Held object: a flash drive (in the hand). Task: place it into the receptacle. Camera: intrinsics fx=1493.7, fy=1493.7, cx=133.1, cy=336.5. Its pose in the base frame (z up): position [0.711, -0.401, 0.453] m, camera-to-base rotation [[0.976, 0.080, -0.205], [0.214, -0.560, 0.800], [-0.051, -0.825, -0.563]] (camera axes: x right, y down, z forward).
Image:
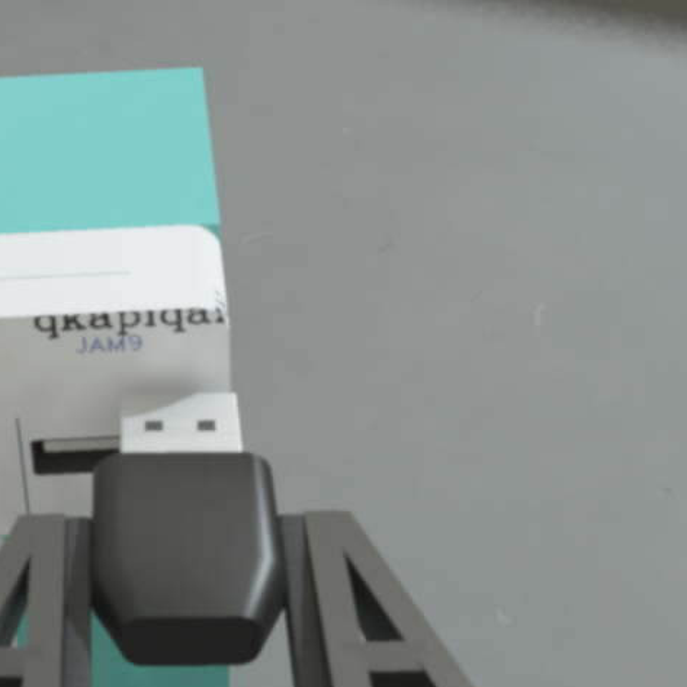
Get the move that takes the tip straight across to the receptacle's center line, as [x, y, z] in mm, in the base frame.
[-9.6, -2.2, -7.2]
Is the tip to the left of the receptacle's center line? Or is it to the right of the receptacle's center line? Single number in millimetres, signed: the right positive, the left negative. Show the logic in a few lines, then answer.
Tip at [177, 409], receptacle at [88, 455]
Gap along the axis ≈ 2.0 mm
Pushed straight in, it lands at [177, 398]
Its miss has a component of 89.1 px to the right
Scale that way ≈ 9.33 px/mm
Offset = 89.1 / 9.33 = 9.5 mm
Answer: 9.5
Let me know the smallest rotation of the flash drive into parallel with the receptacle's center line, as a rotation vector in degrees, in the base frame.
[0, 0, 0]
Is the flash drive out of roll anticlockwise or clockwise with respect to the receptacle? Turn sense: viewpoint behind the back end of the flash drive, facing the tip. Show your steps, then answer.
Across its tip, its midline runs from [120, 410] to [235, 409]
Matched to the receptacle, that would run from [120, 412] to [235, 406]
So it's rolled about 3° clockwise
Answer: clockwise
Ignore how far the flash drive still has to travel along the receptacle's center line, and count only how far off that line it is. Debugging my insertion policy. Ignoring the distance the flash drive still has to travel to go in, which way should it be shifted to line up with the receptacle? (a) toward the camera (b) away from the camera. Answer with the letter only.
b
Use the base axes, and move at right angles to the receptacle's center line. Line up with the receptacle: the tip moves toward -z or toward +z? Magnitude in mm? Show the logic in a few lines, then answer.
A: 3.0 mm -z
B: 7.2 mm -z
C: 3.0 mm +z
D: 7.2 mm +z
Move to the right ≈ -9.6 mm, along [0.97, 0.22, -0.04]
Move further from the camera ≈ 7.6 mm, along [-0.04, -0.01, -1.00]
z: -9.6 × -0.04 + 7.6 × -1.0 = -7.2 mm
Answer: B
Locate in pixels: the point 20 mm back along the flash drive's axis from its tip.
[185, 538]
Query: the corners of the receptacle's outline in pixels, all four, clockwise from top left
[29, 440], [145, 434], [147, 470], [33, 475]
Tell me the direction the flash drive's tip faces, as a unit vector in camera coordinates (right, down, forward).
[-0.01, -0.56, 0.83]
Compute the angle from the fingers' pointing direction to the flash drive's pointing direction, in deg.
6
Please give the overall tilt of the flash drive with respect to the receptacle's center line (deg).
0
